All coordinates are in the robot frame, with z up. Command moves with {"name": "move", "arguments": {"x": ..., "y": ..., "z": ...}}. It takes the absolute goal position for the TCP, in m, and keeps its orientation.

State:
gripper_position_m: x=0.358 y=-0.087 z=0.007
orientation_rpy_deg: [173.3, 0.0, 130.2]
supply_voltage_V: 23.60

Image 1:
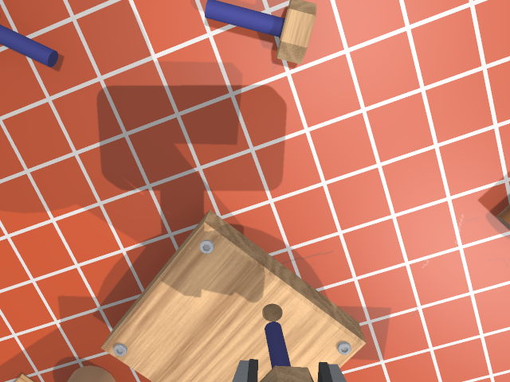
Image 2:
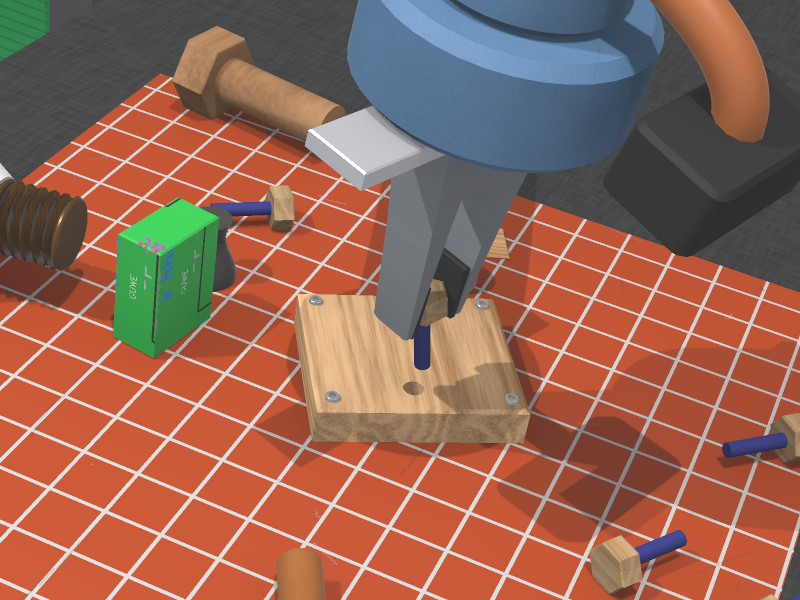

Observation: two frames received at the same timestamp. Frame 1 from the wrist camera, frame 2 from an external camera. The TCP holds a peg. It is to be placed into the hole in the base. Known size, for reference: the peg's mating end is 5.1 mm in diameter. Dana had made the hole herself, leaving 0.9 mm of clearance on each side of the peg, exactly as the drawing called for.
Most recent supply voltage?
23.60 V

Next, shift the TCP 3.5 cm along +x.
{"name": "move", "arguments": {"x": 0.393, "y": -0.087, "z": 0.007}}
